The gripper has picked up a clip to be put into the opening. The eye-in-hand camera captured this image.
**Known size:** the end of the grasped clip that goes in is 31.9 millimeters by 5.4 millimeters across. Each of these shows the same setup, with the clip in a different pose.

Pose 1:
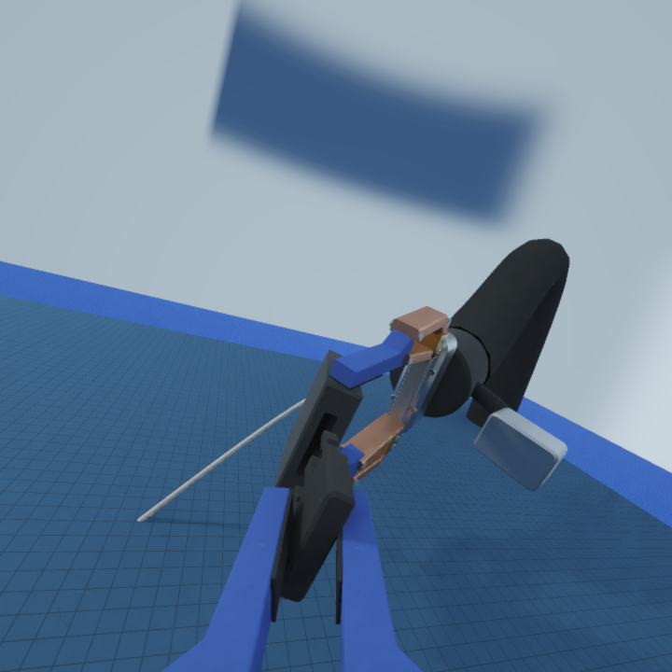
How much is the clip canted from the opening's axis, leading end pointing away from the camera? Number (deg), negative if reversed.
-1

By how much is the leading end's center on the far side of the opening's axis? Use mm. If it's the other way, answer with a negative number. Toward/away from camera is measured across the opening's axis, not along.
-4

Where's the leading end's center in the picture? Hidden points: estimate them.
(314, 463)

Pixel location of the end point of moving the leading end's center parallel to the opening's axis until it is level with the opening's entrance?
(317, 438)

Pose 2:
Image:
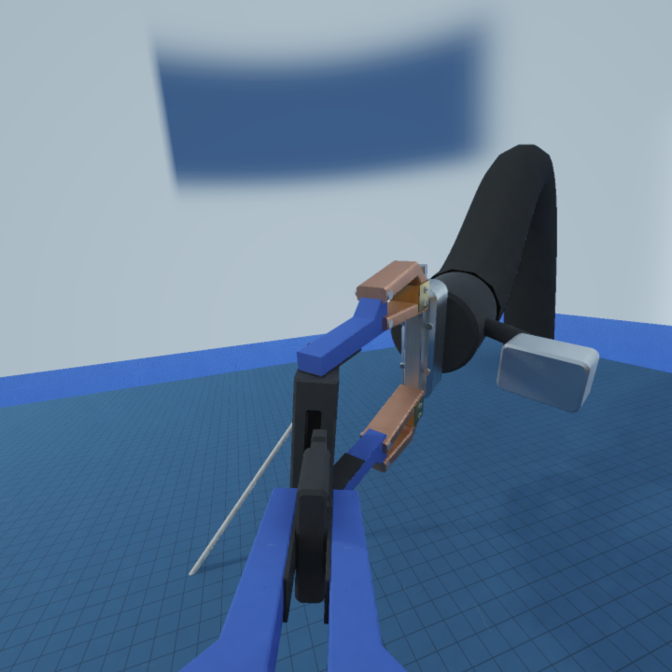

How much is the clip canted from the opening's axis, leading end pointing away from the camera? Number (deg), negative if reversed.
0

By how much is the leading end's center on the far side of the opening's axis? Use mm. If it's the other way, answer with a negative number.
2

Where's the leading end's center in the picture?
(319, 463)

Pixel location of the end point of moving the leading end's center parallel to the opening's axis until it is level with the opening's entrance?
(320, 452)

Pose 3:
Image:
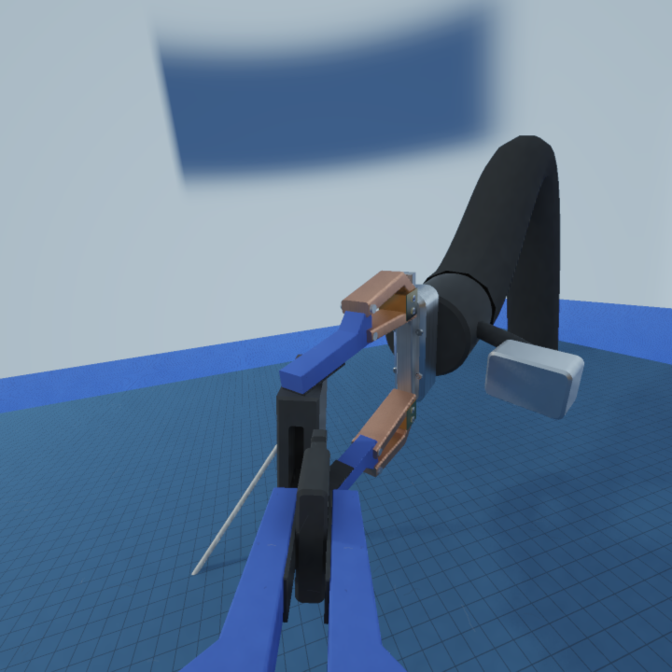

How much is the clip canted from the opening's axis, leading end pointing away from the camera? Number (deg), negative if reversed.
2

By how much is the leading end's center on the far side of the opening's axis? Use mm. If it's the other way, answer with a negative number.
-9

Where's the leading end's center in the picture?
(319, 463)

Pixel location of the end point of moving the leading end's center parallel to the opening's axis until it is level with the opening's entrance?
(321, 446)

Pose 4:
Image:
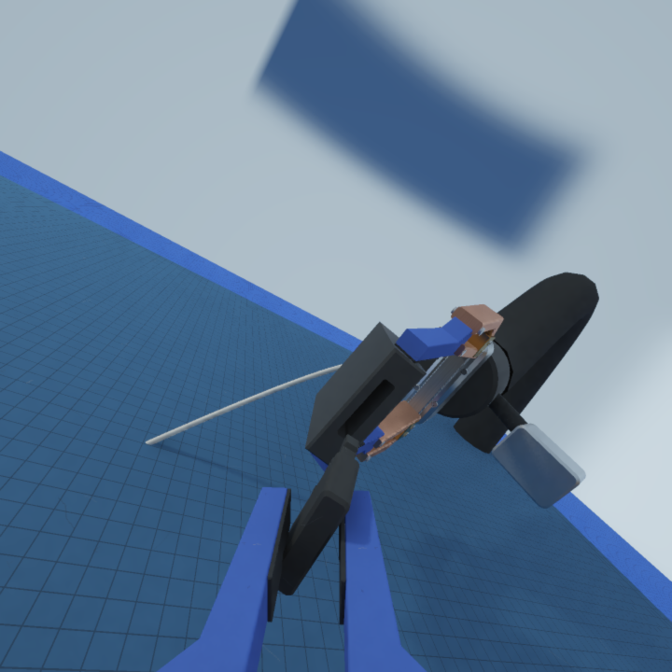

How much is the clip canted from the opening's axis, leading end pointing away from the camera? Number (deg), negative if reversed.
4

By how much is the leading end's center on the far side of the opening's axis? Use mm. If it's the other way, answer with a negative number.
14

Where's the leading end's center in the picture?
(335, 466)

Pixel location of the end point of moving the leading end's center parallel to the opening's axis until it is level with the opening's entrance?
(336, 440)

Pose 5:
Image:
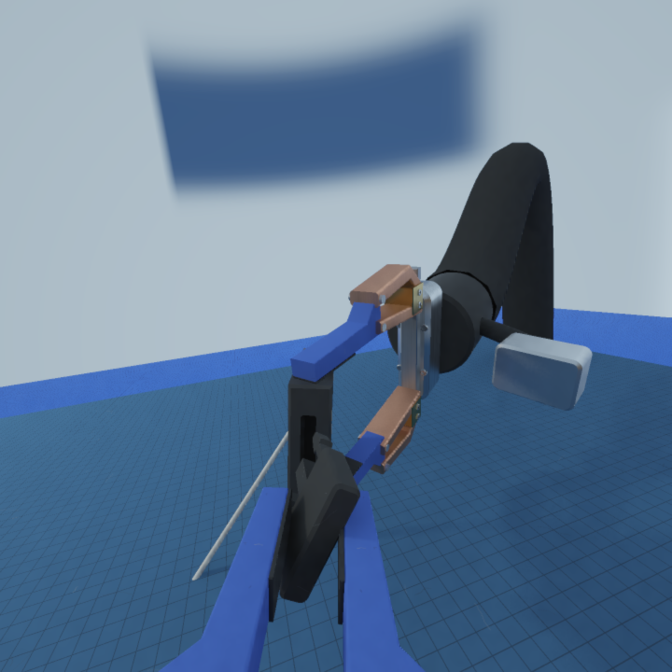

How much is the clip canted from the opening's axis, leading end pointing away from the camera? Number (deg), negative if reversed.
5

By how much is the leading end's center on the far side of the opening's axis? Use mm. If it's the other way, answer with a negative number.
0

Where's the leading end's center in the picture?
(305, 466)

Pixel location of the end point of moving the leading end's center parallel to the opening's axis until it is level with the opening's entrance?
(307, 453)

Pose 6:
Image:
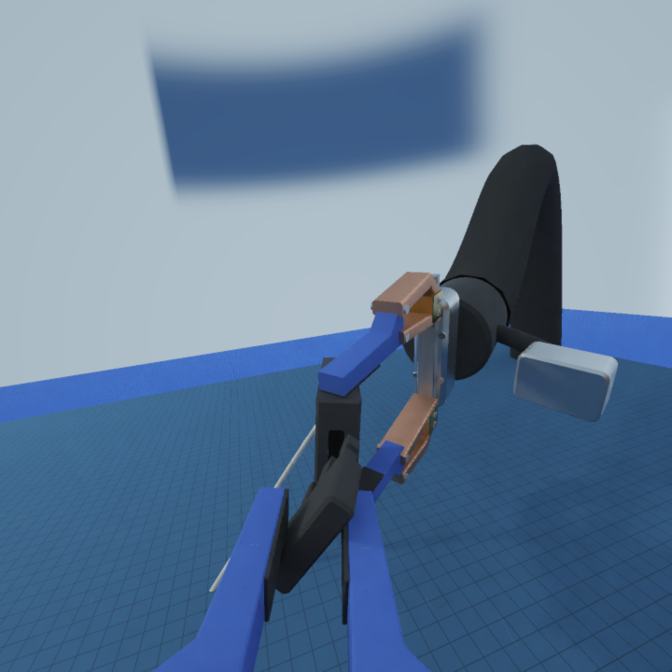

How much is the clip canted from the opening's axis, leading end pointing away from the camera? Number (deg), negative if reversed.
0

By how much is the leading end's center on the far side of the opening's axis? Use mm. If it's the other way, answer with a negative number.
-5

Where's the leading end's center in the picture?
(333, 464)

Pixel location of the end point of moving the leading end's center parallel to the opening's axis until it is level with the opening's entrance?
(333, 455)

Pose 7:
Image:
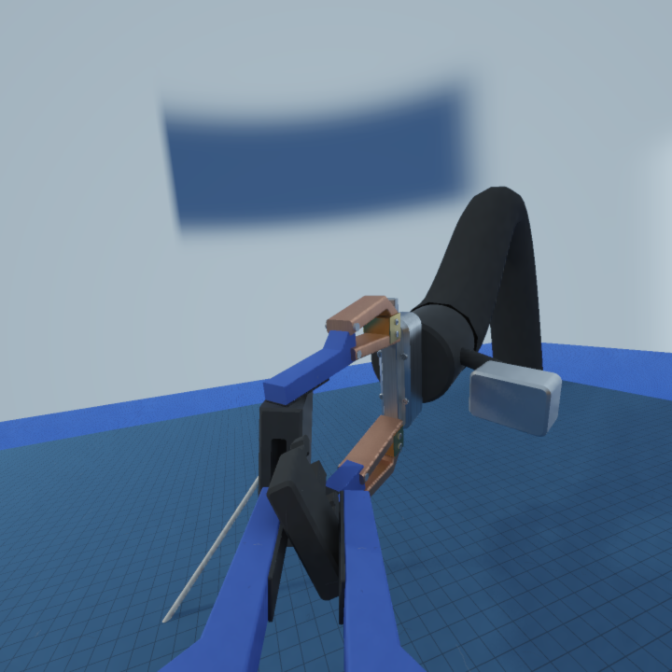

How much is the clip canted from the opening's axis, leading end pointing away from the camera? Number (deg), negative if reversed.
0

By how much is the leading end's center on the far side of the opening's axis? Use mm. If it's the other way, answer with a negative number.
-12

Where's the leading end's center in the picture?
(316, 469)

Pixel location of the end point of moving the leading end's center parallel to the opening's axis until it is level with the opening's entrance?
(318, 458)

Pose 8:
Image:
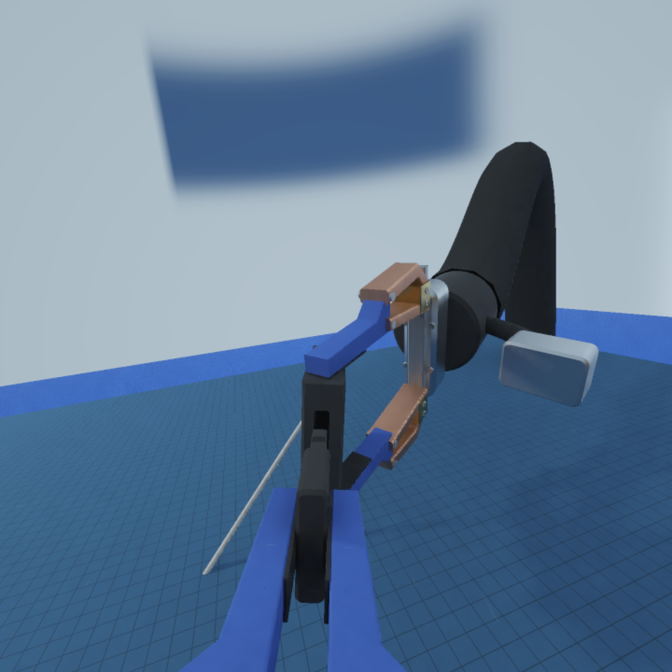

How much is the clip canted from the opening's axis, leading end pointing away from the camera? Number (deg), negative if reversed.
0

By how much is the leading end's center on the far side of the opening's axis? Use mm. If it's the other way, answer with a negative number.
0

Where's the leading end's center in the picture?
(319, 463)

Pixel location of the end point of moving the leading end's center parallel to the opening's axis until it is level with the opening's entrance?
(320, 447)
